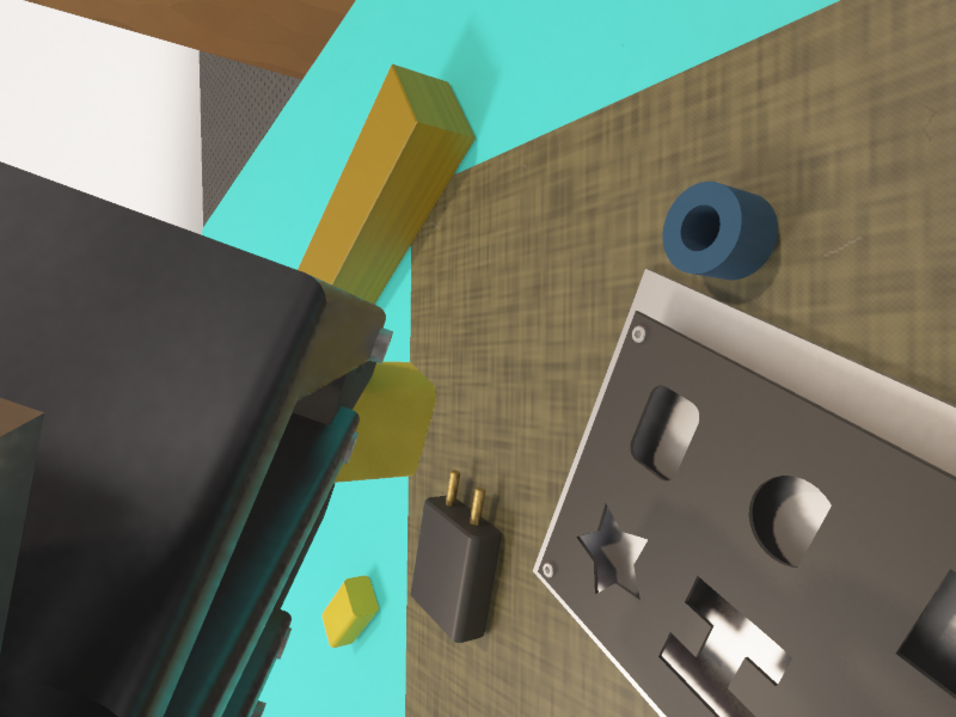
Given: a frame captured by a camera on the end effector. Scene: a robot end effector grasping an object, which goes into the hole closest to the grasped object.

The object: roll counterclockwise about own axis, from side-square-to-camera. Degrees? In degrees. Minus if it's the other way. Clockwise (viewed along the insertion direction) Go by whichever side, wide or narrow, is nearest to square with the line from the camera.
-30.0
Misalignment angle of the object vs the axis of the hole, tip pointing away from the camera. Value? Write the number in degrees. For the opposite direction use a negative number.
0.0
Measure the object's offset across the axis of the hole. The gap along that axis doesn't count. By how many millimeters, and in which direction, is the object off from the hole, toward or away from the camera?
2.1 mm away from the camera
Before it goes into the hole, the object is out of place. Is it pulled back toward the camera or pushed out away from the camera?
Pushed out
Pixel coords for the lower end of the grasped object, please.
(410, 418)
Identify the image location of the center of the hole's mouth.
(662, 432)
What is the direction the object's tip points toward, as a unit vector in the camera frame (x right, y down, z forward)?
[0.82, 0.02, 0.58]
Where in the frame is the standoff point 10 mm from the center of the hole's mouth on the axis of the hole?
(639, 434)
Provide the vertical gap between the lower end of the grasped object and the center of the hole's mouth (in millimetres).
81.1 mm
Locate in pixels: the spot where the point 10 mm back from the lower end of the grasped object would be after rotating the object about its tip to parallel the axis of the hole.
(368, 419)
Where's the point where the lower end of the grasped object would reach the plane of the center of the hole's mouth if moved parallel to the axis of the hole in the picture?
(655, 411)
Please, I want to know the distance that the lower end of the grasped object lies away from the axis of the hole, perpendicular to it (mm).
6.5 mm
